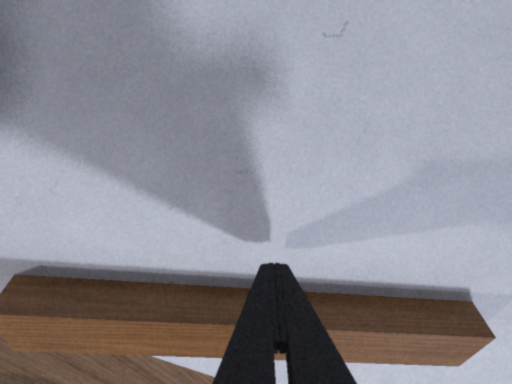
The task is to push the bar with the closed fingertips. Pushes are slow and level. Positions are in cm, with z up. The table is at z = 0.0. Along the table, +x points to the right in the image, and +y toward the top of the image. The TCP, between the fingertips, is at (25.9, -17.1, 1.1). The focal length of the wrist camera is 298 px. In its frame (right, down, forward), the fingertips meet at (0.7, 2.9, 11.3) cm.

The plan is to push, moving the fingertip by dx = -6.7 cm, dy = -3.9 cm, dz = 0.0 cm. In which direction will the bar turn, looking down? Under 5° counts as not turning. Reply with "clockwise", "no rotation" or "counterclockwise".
counterclockwise
